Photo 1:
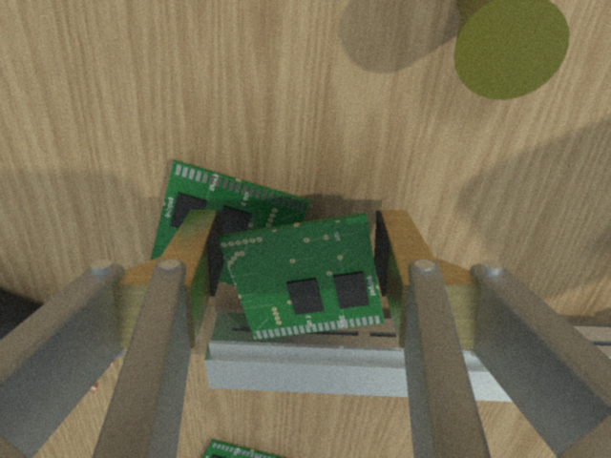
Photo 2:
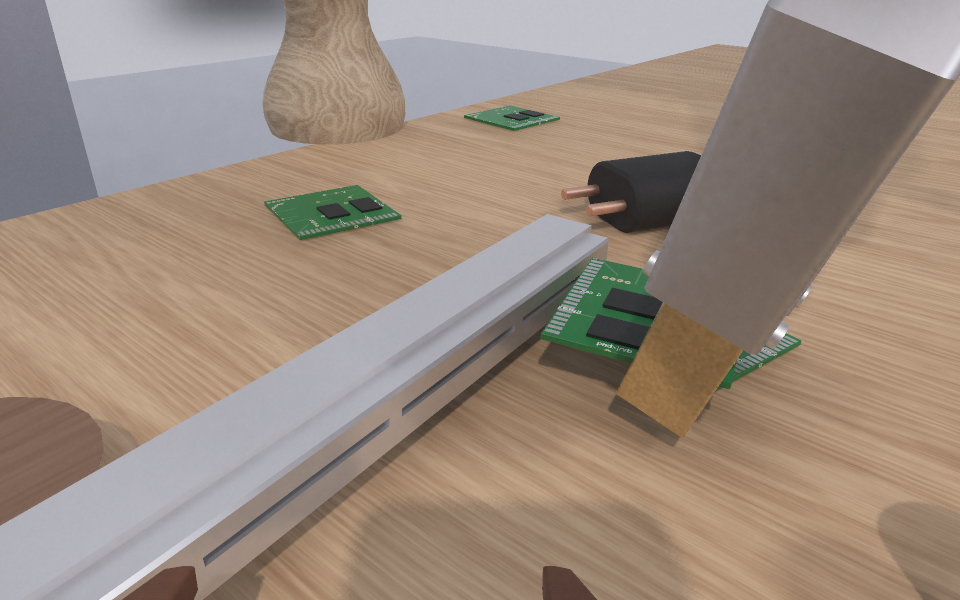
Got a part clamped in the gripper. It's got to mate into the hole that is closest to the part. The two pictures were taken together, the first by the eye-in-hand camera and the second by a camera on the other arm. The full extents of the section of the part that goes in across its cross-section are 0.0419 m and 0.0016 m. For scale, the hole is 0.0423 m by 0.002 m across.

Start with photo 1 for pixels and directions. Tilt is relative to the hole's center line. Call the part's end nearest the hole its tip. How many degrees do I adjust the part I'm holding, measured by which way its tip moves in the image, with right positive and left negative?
-11°
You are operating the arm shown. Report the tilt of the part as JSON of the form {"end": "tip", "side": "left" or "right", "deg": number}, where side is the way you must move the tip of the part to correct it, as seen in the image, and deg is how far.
{"end": "tip", "side": "left", "deg": 11}
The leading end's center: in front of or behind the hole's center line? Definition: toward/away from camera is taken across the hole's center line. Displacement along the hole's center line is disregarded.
in front
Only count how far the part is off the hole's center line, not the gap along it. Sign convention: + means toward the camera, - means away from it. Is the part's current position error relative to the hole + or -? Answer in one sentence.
The error is +.
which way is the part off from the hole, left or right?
right
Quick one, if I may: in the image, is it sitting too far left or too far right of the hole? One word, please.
right
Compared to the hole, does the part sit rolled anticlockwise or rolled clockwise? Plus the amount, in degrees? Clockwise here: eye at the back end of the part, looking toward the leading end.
3 deg anticlockwise
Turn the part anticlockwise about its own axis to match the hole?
no
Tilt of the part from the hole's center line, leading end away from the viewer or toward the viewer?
toward
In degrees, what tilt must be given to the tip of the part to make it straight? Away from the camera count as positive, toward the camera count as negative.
+2°
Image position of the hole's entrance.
[294, 330]
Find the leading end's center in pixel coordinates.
[318, 330]
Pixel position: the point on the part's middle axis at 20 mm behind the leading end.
[306, 285]
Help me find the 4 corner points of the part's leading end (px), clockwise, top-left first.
[255, 336], [383, 319], [383, 323], [255, 340]
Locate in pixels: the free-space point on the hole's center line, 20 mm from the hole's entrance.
[293, 288]
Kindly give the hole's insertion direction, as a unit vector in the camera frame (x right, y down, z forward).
[0.00, 0.76, 0.65]
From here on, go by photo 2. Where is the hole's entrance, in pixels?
[563, 290]
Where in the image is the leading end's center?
[568, 294]
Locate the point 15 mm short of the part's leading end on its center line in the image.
[624, 308]
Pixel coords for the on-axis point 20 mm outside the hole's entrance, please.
[630, 311]
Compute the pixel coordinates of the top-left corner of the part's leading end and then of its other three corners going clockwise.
[591, 257], [590, 262], [540, 338], [541, 333]
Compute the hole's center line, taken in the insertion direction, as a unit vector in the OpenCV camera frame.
[-0.81, -0.29, 0.50]
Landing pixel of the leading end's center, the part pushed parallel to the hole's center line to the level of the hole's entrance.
[549, 288]
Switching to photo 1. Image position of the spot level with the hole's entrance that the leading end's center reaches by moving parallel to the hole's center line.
[318, 341]
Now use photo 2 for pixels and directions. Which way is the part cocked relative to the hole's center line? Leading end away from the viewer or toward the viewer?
toward
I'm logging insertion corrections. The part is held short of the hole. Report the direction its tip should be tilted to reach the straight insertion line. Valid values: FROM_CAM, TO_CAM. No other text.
FROM_CAM
